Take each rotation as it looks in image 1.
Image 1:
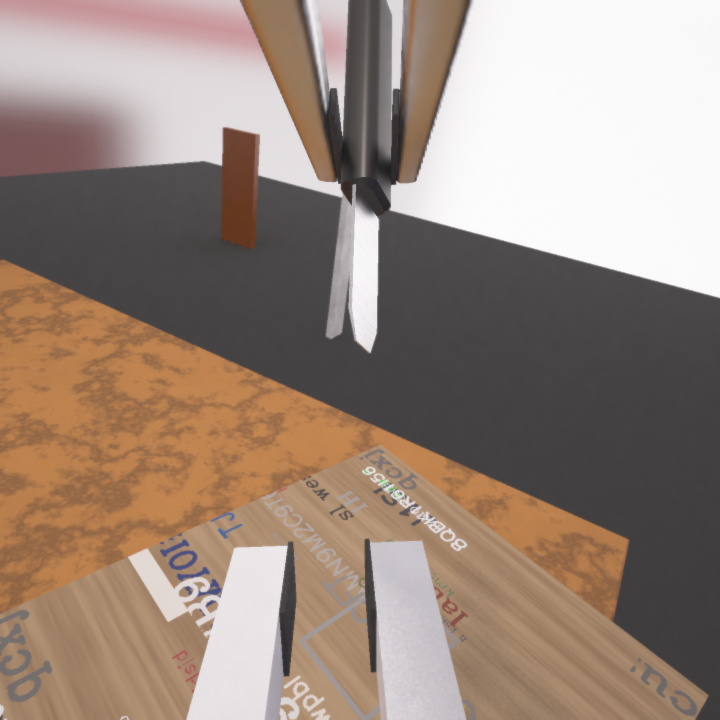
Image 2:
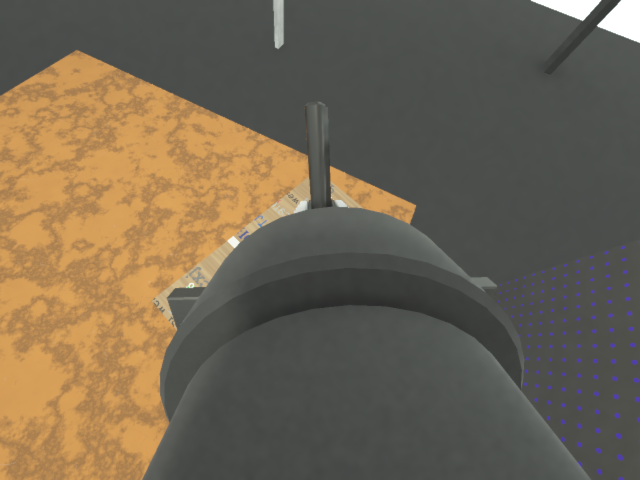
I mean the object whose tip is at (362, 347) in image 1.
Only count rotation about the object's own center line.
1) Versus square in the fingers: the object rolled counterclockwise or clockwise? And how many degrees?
Counterclockwise, 19.4°
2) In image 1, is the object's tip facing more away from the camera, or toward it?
Toward
